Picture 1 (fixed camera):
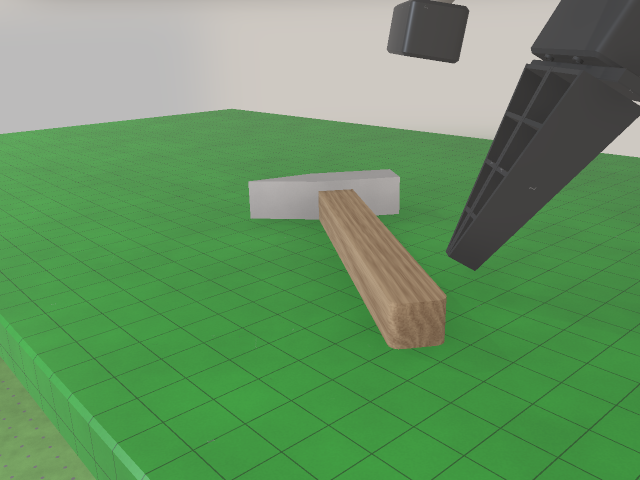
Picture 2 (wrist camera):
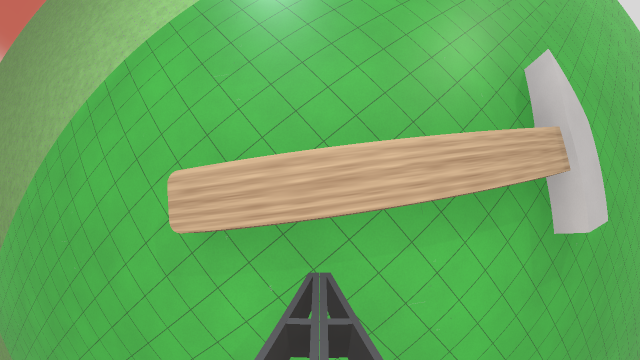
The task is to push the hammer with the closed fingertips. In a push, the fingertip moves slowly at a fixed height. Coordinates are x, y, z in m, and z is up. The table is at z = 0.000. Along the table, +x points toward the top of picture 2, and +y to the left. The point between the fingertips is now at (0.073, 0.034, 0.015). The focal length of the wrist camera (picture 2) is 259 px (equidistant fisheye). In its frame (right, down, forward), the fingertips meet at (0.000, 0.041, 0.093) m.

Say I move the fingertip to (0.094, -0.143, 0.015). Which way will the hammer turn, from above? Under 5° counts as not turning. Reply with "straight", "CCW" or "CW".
CCW

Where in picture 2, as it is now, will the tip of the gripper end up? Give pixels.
(595, 212)

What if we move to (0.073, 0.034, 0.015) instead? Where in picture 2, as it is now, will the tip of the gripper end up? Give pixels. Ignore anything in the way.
(320, 288)
